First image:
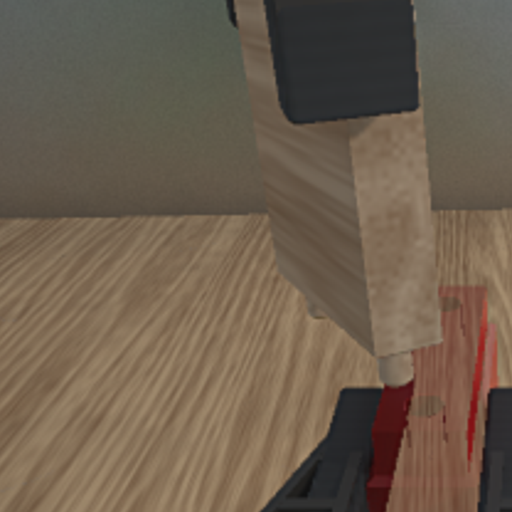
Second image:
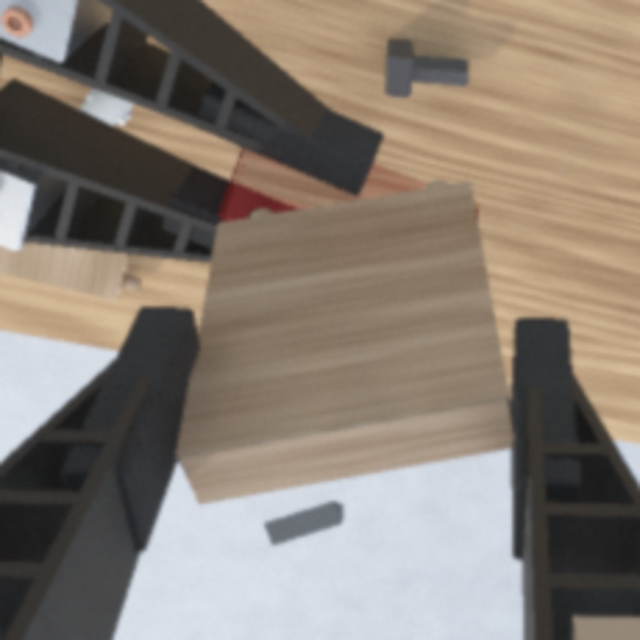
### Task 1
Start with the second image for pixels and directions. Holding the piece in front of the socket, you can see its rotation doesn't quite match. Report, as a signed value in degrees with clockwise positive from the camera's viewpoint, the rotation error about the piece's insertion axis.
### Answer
-32 degrees
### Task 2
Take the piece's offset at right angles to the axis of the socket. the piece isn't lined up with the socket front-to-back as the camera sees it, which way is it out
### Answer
forward, toward the camera
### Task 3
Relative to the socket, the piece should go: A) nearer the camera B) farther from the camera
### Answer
B
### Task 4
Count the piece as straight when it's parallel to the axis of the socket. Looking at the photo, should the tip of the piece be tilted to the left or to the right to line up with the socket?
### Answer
To the right.
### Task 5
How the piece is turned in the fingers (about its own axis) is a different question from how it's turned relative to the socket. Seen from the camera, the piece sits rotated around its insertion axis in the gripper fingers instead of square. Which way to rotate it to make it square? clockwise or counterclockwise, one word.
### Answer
clockwise
